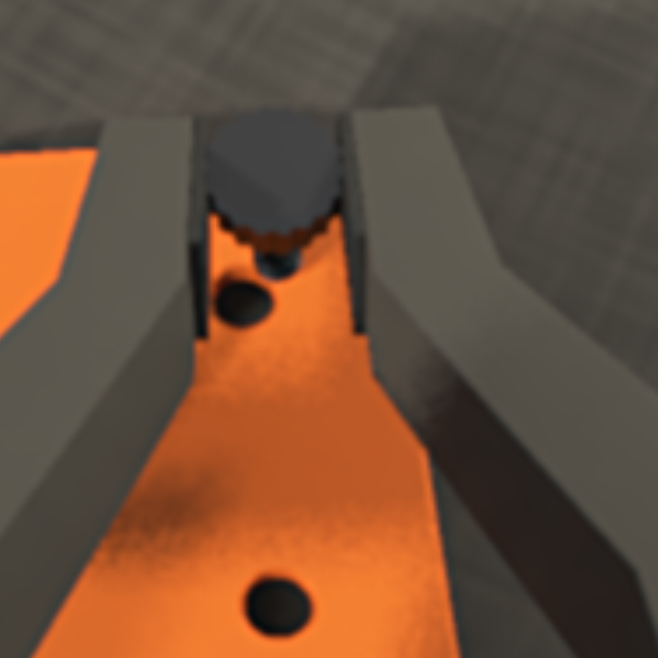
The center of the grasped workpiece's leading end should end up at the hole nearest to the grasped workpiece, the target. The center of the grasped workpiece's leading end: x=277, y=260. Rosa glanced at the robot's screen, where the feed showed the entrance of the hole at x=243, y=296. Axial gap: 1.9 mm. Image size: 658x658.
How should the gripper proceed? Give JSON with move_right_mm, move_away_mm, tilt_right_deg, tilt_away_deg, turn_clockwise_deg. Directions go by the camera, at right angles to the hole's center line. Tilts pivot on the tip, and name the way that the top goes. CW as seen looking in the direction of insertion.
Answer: {"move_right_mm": -3.4, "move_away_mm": -3.0, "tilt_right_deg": 1, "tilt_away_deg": 0, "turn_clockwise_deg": 0}
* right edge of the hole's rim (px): x=276, y=295
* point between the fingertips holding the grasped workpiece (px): x=273, y=164
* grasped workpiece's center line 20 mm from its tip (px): x=274, y=180
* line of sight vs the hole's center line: 19°
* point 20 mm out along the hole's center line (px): x=239, y=221
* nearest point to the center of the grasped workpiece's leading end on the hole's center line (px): x=242, y=289
